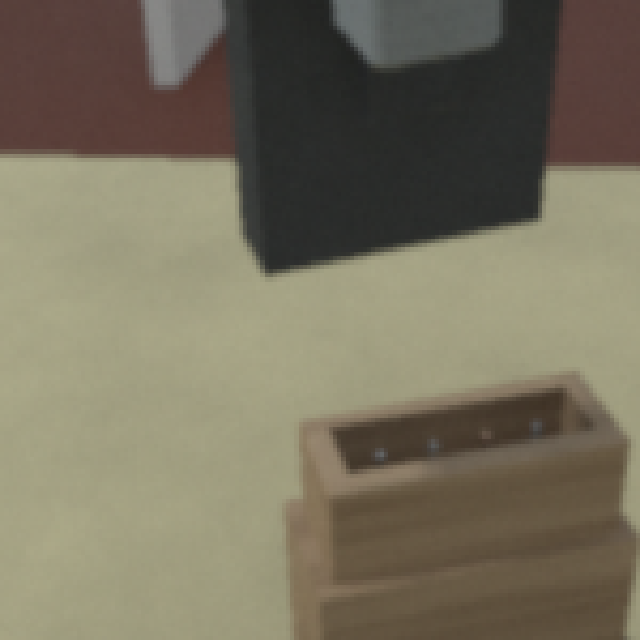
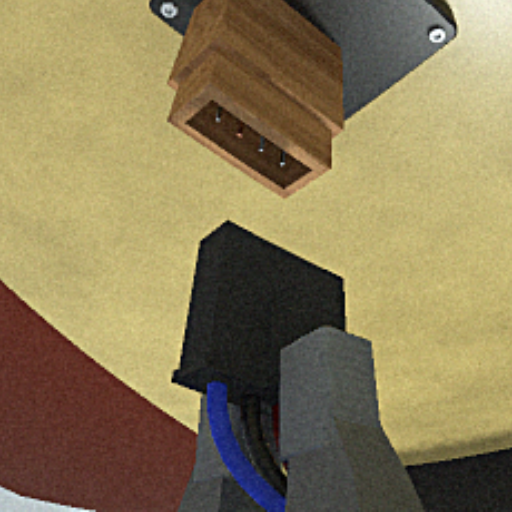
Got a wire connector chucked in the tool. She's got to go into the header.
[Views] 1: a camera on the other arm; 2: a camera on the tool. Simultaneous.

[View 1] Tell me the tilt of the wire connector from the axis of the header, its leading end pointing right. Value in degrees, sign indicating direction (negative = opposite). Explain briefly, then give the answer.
Leading end at (389, 229)
10 mm back along its center line: (390, 126)
If it were straight, that would be at (389, 124)
The difference has a component of 1.3 px right
At about 11.22 px/mm, that's 1.3 / 11.22 = 0.1 mm
Its back end leans asin(0.1 / 10) = 1° that way, so its leading end points left
So: -1
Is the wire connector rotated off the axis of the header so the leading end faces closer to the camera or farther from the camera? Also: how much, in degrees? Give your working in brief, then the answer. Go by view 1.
Leading end at (389, 229)
10 mm back along its center line: (390, 126)
If it were straight, that would be at (389, 124)
The difference has a component of 2.1 px closer to the camera
At about 4.35 px/mm, that's 2.1 / 4.35 = 0.5 mm
Its back end leans asin(0.5 / 10) = 3° that way, so its leading end points farther from the camera
So: farther, 3°
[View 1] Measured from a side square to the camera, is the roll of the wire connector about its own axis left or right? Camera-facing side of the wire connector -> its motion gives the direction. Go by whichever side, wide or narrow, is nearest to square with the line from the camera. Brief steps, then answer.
Across its leading end, its midline runs from (252, 257) to (522, 202)
Square to the camera, that would run from (248, 233) to (534, 225)
So it's rolled about 20° right
So: right
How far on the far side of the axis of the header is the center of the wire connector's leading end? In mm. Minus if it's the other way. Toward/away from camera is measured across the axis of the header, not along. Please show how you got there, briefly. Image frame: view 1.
View 1: leading end at (389, 229), header at (460, 428)
View 2: leading end at (273, 260), header at (249, 147)
Let g be the gap along the axis, d the offset away from view 1's camera, and s the offset to the right in view 1
s ≈ -7.5 mm
In view 1 it looks 18.6 mm out along the axis: 0.83 g + 0.56 d + 0.02 s = 18.6
In view 2 it looks 7.6 mm across the axis (right is positive): -0.79 d - 0.62 s = 7.6
Solving: g = 25.1 mm, d = -3.7 mm
So: -3.7
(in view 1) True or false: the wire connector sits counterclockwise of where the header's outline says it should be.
True.
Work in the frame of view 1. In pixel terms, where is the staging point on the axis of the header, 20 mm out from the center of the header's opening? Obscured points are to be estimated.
(467, 258)
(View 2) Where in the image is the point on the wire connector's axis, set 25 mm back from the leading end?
(267, 380)
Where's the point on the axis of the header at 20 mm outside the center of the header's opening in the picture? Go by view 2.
(238, 221)
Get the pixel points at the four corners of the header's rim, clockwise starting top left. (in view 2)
(184, 122), (212, 99), (312, 170), (283, 189)
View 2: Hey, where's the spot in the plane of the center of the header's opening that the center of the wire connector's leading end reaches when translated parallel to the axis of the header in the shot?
(283, 164)
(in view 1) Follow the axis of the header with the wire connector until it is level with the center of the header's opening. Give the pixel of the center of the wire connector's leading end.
(389, 447)
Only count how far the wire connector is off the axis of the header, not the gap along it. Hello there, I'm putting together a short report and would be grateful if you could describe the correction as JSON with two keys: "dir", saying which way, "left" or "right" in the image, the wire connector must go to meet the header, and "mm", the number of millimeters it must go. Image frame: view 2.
{"dir": "left", "mm": 7.4}
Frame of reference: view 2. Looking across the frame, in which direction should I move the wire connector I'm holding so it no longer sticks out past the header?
To the left.
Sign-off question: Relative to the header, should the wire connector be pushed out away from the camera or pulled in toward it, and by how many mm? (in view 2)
In toward the camera, 4.0 mm
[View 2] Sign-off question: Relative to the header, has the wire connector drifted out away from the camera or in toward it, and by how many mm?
Out away from the camera, 4.0 mm
